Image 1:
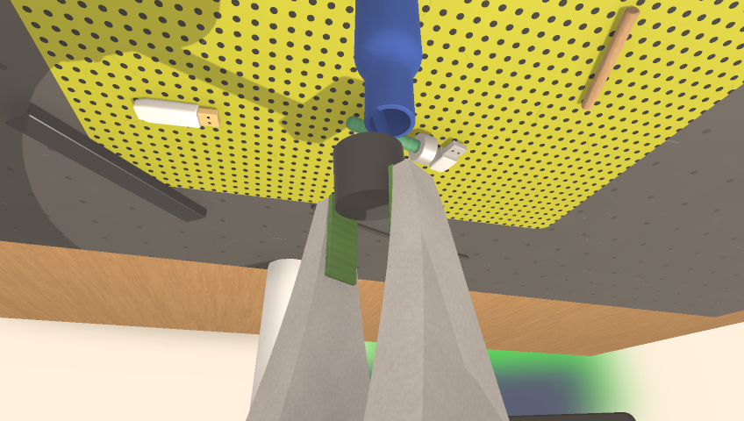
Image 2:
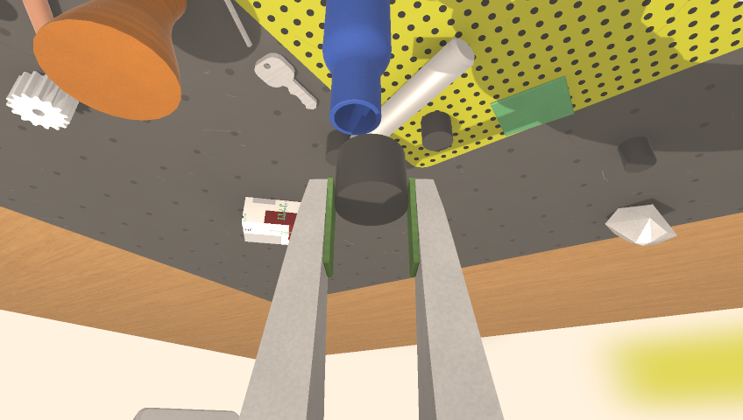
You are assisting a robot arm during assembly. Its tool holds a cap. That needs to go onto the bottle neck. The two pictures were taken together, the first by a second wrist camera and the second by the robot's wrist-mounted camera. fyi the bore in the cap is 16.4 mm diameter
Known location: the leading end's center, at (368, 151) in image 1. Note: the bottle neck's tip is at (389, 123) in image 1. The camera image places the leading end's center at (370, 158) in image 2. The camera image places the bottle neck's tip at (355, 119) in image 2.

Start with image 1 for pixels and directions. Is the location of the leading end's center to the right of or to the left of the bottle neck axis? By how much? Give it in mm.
left, 6.5 mm
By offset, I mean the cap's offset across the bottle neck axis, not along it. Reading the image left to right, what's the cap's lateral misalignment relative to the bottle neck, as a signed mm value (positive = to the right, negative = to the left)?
-6.5 mm
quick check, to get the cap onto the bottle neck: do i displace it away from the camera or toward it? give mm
away from the camera, 0.6 mm
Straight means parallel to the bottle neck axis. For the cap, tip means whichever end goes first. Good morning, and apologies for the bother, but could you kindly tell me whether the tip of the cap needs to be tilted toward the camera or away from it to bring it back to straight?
Away
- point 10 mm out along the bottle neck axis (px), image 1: (390, 150)
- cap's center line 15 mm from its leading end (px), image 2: (371, 198)
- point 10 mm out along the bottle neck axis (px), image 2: (354, 145)
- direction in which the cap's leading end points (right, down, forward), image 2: [-0.01, -0.82, 0.57]
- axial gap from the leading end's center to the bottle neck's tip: 10.9 mm
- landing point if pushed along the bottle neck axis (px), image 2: (370, 129)
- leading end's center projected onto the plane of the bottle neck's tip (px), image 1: (368, 122)
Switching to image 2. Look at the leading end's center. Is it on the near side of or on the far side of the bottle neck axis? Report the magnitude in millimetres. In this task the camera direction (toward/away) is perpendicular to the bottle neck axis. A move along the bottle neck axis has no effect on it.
far side, 4.5 mm
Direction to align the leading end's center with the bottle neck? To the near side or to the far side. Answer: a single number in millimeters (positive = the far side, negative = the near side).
-4.5
